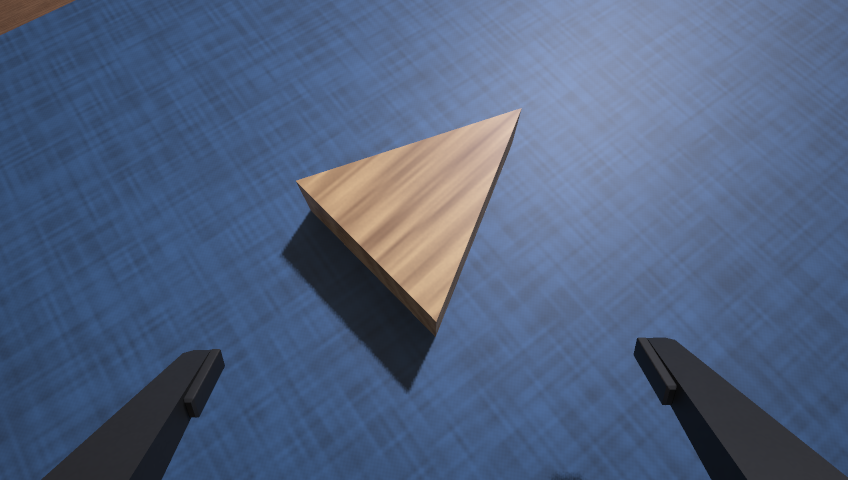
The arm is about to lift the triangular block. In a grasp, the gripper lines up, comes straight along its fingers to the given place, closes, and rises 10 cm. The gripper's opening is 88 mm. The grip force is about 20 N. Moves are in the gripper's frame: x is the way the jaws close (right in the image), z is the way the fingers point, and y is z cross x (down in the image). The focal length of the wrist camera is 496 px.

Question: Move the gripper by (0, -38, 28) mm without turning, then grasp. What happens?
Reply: The fingers miss it, and close on air.

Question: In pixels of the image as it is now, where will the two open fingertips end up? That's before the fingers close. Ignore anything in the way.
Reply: (232, 144) and (617, 133)

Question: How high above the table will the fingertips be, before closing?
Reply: 44 mm
